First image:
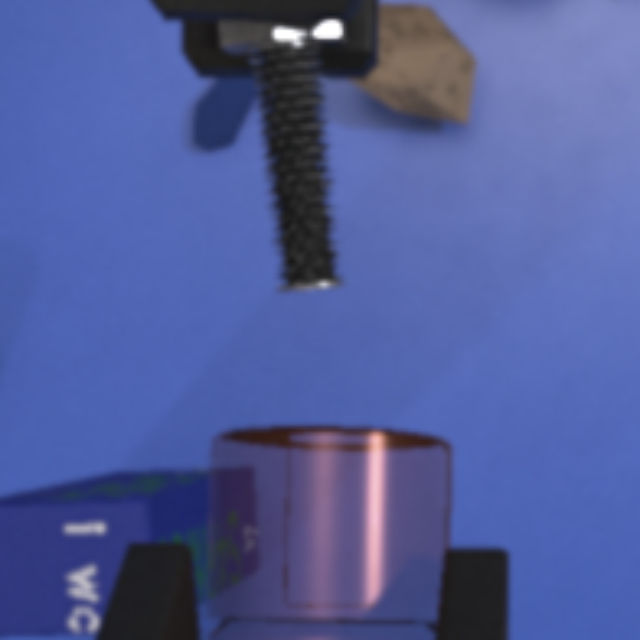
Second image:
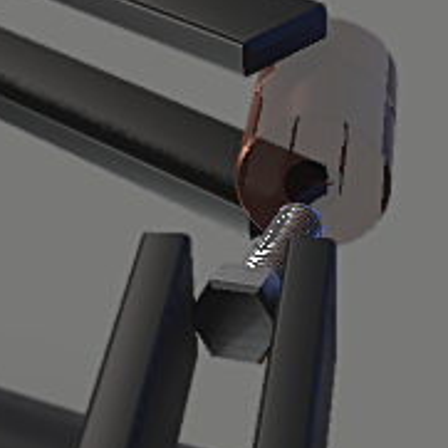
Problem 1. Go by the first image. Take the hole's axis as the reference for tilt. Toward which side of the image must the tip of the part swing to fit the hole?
Left
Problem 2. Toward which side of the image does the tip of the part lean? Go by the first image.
Right
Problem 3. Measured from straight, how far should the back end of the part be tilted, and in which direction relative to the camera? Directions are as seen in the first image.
11°, away from the camera
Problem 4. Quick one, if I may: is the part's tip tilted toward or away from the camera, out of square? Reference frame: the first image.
Away
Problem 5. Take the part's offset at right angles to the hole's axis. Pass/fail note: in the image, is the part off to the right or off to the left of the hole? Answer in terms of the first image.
Off to the left
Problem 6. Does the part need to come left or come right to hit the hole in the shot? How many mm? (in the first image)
Right, 2 mm
